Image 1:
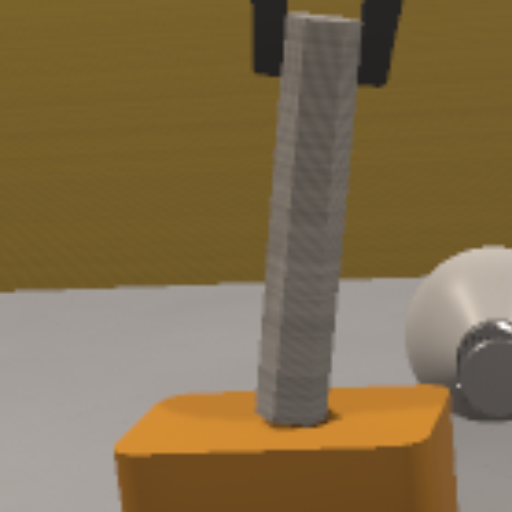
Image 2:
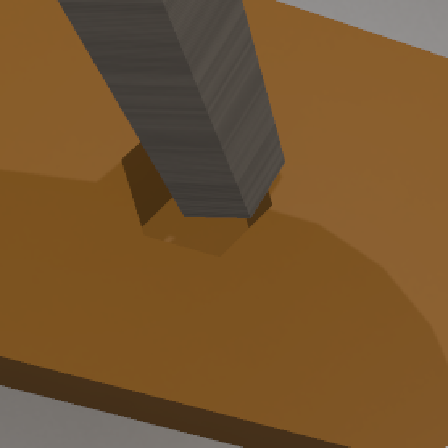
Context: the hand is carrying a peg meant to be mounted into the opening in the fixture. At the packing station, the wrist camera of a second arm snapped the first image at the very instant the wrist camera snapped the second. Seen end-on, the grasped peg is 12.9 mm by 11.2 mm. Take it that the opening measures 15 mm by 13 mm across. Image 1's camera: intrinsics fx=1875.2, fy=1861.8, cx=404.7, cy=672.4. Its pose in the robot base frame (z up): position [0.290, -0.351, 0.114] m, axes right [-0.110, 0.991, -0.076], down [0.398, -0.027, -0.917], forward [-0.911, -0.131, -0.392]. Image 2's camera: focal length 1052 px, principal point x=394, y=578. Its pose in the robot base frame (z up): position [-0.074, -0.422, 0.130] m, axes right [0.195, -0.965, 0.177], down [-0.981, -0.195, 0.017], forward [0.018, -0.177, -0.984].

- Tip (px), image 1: x=290, y=415
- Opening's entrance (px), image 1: x=302, y=418
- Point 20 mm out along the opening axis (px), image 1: x=291, y=310
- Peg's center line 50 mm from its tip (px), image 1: x=314, y=133
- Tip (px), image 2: x=218, y=160
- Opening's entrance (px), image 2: x=197, y=182
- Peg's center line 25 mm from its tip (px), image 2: x=161, y=24
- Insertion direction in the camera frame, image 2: [-0.18, -0.02, 0.98]
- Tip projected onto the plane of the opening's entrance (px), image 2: x=218, y=165
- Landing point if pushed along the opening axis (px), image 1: x=291, y=422
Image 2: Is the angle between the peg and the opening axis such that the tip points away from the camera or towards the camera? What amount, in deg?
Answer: Towards, 1 deg
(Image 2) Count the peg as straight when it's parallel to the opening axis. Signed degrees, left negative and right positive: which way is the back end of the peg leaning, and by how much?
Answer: -10°
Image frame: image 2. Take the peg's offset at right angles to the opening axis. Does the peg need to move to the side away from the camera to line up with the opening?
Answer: No
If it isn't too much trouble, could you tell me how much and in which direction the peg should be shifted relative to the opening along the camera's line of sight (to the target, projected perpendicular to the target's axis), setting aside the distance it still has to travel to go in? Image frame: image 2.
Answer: 2 mm toward the camera
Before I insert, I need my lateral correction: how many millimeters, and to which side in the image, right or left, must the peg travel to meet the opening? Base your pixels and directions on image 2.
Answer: 2 mm, left
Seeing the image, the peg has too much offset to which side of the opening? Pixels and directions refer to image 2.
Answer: The right
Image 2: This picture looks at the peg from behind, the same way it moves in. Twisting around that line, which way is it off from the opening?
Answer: Counterclockwise.
